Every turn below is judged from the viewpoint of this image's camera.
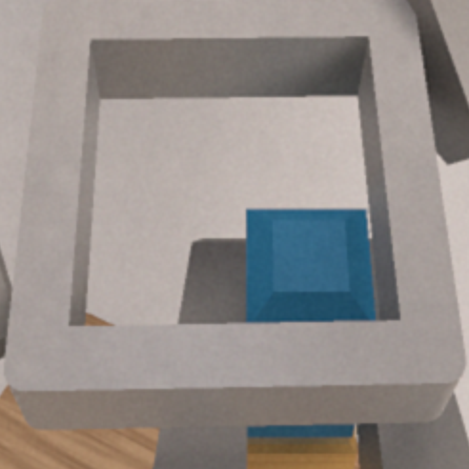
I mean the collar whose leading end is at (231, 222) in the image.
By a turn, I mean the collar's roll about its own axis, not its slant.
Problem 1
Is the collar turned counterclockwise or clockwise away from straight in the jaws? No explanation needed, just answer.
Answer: Clockwise
